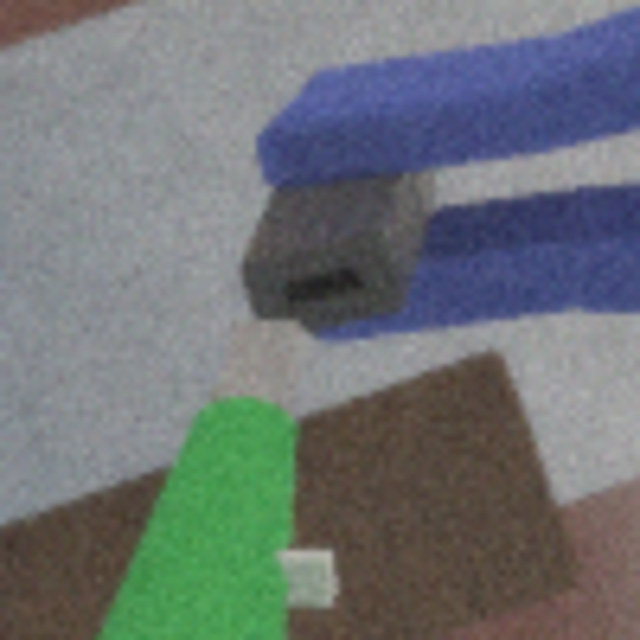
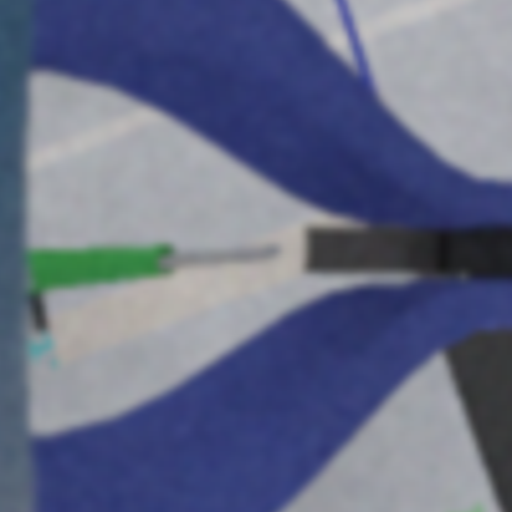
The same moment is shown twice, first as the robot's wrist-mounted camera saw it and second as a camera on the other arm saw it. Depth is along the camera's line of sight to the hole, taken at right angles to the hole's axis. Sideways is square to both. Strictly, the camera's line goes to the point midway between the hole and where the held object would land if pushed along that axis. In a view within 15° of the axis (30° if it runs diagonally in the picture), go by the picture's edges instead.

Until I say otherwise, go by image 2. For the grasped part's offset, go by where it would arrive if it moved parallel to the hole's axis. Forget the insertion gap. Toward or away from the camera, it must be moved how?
Toward the camera
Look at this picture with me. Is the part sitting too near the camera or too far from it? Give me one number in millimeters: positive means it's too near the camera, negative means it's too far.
-2 mm
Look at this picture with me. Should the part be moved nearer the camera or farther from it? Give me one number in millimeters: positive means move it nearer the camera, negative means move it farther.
+2 mm
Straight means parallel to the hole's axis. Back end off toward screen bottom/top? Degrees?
Toward screen bottom, 4.5°
